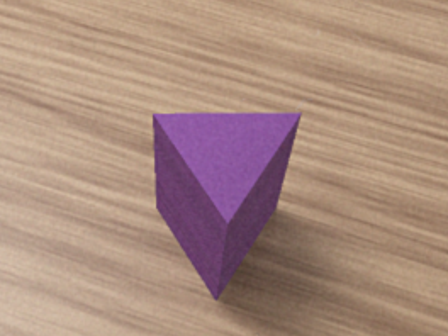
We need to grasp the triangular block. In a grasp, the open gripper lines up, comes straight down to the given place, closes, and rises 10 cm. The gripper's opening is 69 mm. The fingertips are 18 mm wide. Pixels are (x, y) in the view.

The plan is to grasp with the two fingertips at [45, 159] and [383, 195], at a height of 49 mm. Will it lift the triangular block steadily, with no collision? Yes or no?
No
